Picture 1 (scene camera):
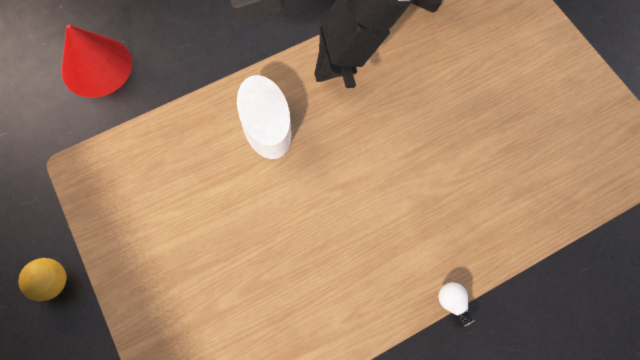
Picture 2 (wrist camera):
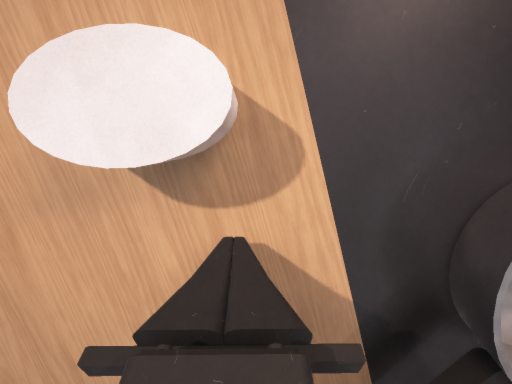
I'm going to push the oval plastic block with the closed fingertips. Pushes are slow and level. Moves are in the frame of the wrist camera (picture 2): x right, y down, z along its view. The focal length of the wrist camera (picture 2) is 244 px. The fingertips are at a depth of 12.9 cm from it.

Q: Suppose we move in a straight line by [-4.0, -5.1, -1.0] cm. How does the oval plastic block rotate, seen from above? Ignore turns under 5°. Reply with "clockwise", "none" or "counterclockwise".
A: clockwise
